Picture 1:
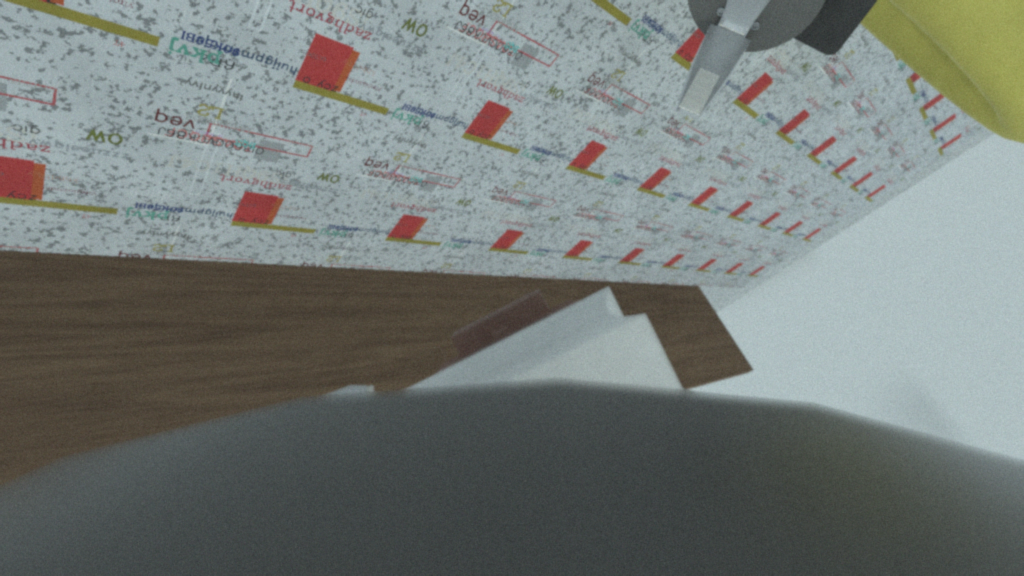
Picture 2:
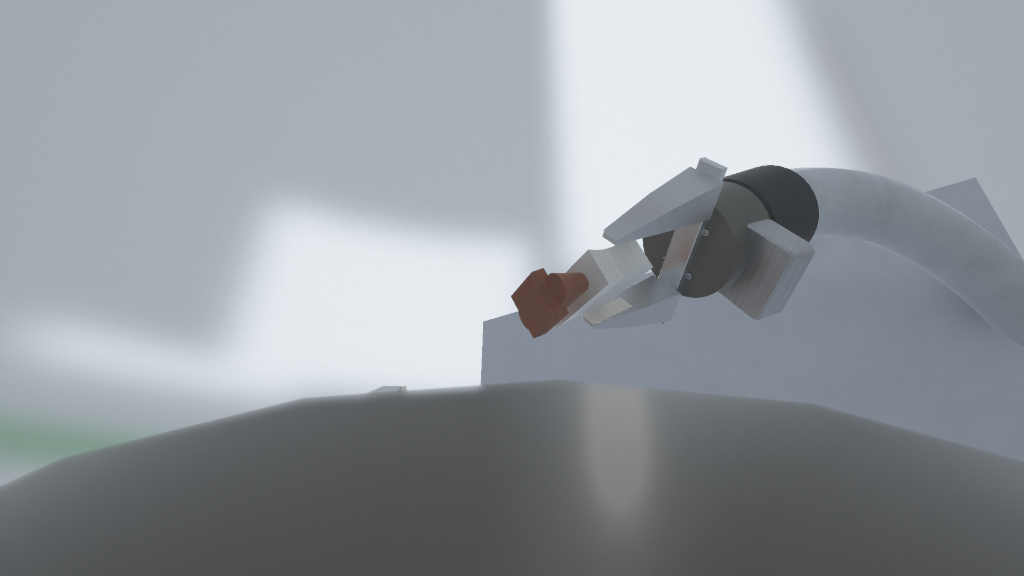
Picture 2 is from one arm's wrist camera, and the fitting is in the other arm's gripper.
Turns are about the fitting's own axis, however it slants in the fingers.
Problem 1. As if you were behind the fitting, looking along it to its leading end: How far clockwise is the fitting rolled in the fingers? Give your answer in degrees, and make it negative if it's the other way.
-28

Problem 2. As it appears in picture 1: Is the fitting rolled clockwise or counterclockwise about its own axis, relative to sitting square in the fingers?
counterclockwise

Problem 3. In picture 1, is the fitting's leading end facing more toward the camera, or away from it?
away

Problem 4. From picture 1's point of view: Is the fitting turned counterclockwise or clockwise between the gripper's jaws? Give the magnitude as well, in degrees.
counterclockwise, 28 deg

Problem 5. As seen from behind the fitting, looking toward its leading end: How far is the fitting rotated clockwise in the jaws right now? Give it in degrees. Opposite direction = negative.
-28
